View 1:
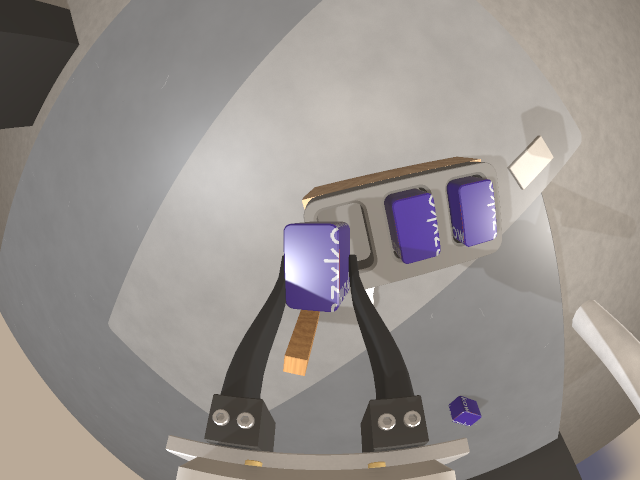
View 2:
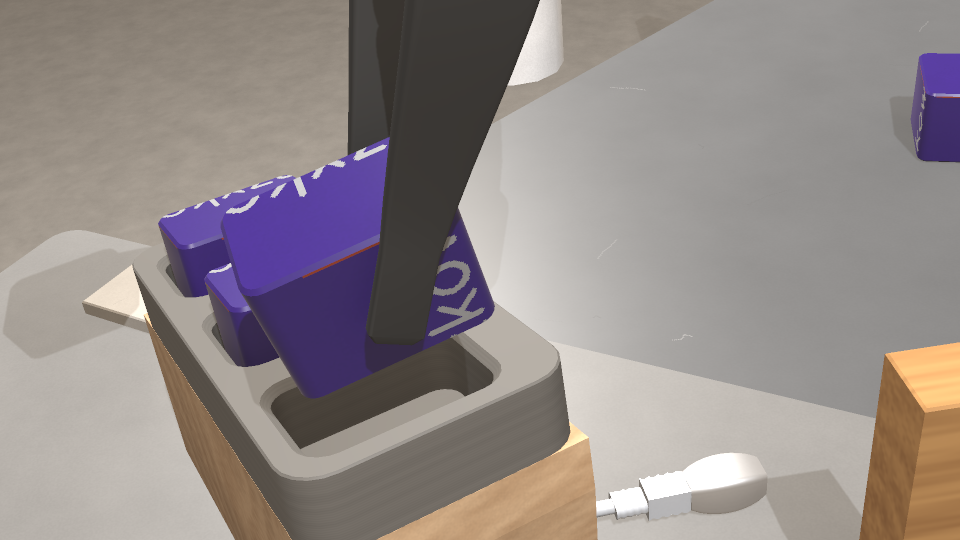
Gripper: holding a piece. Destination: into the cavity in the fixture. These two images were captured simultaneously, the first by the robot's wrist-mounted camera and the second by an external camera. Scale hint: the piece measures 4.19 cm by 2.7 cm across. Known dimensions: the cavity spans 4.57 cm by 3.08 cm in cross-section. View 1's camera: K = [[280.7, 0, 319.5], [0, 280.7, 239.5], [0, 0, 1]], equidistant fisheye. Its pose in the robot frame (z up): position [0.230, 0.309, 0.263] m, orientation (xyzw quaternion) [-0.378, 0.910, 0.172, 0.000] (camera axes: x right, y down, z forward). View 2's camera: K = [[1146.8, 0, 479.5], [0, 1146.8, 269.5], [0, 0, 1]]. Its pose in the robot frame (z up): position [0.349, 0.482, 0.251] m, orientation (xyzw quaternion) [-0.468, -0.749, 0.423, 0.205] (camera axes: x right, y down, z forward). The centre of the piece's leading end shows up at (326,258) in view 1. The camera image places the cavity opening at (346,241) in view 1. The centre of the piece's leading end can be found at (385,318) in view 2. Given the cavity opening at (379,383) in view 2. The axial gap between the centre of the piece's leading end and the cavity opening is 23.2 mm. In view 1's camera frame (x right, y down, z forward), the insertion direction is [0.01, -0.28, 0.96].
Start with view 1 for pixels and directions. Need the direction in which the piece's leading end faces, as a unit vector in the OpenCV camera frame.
[0.26, -0.09, 0.96]

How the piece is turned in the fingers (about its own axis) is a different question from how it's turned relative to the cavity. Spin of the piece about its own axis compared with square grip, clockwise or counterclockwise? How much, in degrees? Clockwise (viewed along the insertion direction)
0°

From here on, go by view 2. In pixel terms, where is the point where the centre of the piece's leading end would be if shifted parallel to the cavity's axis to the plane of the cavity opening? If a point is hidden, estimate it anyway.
(405,411)

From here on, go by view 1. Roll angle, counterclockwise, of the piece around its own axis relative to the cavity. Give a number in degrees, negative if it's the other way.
-13

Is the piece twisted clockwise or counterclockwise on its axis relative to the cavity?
Clockwise

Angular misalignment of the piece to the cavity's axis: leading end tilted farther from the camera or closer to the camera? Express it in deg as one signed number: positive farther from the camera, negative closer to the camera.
13

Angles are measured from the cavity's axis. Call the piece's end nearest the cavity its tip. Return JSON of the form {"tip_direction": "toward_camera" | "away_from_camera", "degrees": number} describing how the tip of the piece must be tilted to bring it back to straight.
{"tip_direction": "toward_camera", "degrees": 13}

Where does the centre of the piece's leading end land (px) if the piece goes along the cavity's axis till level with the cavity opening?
(326,245)

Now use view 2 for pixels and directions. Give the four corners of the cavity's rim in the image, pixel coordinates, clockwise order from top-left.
(261,393), (438,320), (502,374), (311,458)

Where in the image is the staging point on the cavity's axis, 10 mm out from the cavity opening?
(371,346)

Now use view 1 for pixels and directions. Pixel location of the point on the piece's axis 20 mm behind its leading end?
(317,264)

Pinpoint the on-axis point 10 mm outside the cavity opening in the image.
(347,245)

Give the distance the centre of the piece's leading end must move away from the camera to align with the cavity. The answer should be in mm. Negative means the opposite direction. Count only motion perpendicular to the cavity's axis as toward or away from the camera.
-1.3

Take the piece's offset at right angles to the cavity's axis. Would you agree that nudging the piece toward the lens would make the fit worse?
No

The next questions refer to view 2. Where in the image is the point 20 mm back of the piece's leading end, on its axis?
(352,250)
